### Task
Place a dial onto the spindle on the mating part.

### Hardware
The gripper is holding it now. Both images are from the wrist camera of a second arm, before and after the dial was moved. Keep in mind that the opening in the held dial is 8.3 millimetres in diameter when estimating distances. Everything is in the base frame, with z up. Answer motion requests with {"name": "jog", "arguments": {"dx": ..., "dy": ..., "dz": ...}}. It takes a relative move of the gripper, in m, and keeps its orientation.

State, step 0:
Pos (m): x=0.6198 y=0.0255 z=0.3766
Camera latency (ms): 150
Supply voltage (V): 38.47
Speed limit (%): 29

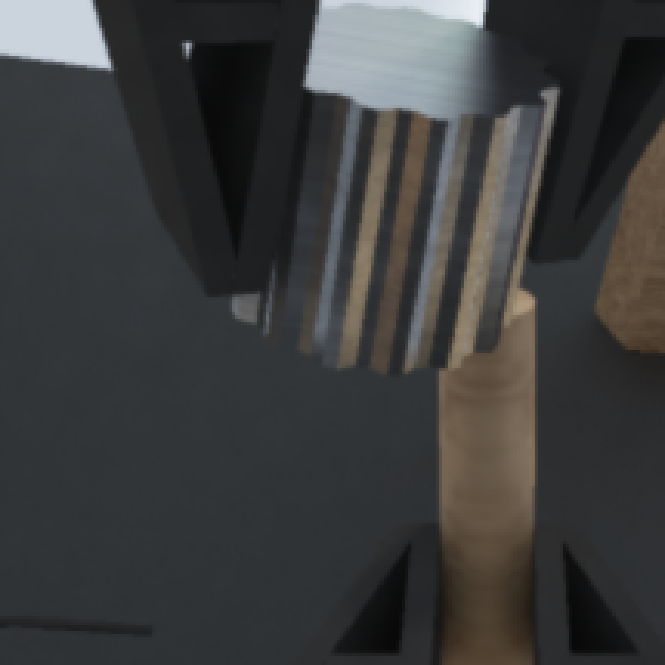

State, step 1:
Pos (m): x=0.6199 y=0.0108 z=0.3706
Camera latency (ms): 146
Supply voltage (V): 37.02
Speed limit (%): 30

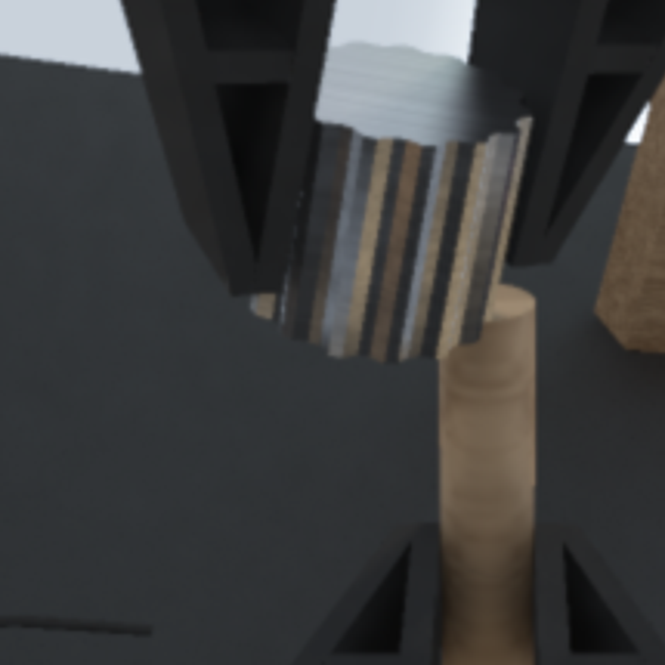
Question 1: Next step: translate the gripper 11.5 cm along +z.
{"name": "jog", "arguments": {"dx": 0.0000, "dy": 0.0000, "dz": 0.1150}}

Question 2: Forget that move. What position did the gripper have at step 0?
x=0.6198 y=0.0255 z=0.3766
